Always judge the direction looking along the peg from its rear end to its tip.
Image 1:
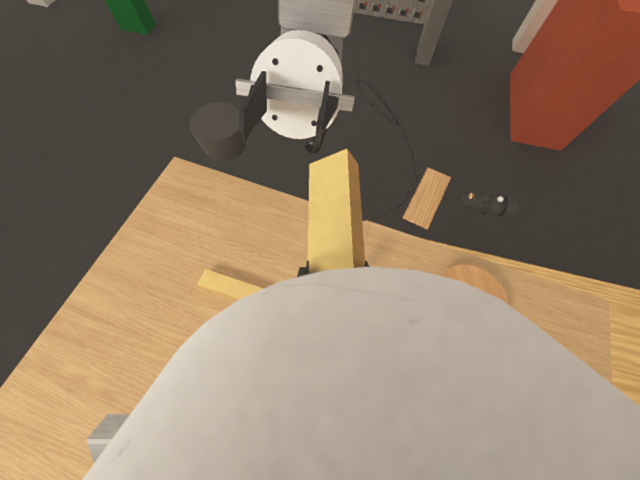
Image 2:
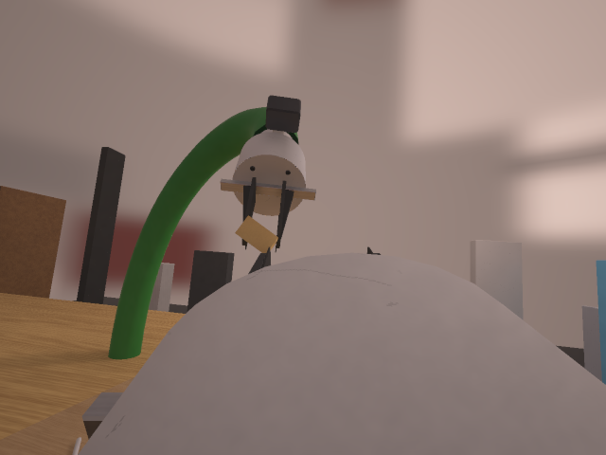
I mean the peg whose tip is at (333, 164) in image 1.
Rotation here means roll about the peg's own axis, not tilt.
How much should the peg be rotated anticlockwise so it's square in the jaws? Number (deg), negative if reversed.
-31
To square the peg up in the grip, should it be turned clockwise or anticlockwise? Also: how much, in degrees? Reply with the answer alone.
clockwise, 31°
